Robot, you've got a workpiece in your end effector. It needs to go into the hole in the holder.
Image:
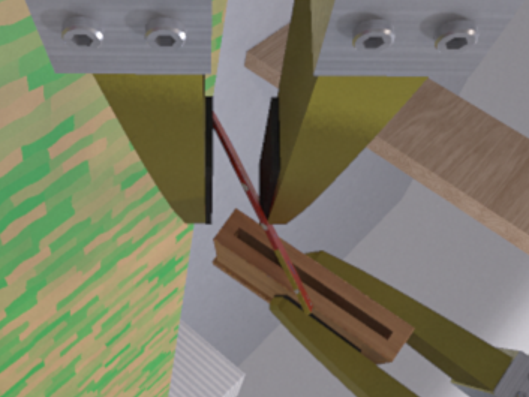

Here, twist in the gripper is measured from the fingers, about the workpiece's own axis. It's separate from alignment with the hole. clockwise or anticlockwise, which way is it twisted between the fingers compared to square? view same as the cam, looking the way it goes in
anticlockwise
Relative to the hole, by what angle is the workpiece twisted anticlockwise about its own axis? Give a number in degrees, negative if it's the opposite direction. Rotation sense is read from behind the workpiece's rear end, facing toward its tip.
-29
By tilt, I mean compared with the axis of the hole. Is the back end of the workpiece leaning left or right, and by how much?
Left, 6°
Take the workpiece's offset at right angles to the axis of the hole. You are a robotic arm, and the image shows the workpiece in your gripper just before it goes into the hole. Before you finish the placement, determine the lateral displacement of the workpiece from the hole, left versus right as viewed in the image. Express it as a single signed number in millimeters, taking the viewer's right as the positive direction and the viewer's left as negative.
-12.0 mm
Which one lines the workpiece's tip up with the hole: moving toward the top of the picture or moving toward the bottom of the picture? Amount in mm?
17.1 mm down
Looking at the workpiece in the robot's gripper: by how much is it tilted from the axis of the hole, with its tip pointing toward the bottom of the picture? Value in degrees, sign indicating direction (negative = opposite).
-8
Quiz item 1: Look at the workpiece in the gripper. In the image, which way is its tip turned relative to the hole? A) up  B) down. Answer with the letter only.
A
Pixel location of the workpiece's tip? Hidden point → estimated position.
[271, 225]
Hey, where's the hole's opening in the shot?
[311, 282]
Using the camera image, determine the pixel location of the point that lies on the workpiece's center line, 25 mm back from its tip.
[265, 216]
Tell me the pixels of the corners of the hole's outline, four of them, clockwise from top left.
[239, 227], [393, 331], [387, 340], [233, 235]
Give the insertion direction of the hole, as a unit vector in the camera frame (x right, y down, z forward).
[0.06, 0.19, 0.98]
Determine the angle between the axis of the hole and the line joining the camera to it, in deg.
11
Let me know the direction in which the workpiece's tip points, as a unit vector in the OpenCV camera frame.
[0.16, 0.05, 0.99]
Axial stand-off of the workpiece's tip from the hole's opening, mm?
Unclear when looking along the axis: probably 0 to 21 mm. A look from the side would settle it.
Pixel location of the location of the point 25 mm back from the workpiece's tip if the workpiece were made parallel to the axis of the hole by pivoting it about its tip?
[275, 203]
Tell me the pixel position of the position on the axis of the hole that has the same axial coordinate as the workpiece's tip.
[313, 280]
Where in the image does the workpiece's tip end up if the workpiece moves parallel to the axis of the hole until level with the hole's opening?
[271, 228]
